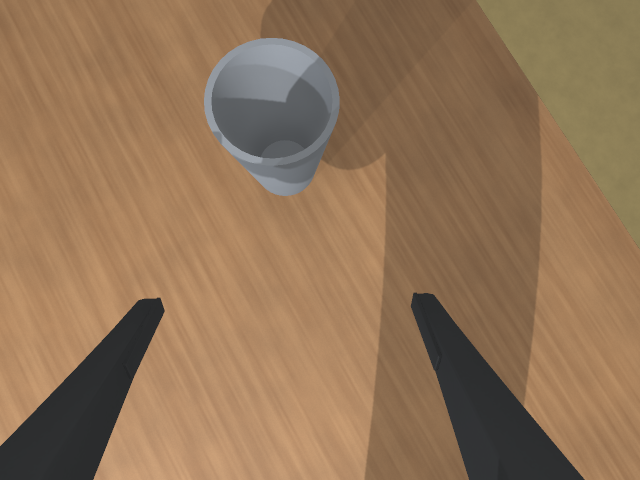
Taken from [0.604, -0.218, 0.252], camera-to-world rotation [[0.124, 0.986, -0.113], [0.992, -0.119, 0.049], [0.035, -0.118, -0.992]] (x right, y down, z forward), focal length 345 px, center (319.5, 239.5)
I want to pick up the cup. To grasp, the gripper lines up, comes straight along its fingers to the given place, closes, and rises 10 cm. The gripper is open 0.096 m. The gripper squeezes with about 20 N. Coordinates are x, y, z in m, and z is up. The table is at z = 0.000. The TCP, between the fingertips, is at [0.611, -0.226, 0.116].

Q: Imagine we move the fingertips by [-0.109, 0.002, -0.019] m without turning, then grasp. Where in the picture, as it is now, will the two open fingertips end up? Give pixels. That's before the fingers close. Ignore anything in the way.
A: [167, 68] and [370, 69]

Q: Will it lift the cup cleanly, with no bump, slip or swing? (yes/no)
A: yes
